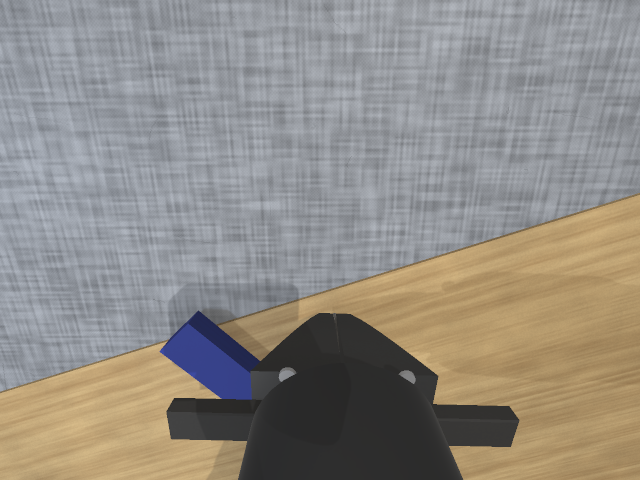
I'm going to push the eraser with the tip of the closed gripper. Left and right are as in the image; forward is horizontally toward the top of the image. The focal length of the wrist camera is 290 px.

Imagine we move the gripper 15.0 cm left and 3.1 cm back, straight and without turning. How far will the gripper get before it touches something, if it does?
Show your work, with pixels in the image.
Path of the gripper's tip: [334, 320] to [49, 373]
Height above the table: 0.5 cm to 0.5 cm
After 4.2 cm, a finger hits the eraser at [227, 355].
Answer: About 4.2 cm

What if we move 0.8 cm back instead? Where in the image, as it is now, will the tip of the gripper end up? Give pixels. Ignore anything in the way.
[333, 335]

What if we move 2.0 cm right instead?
[374, 320]
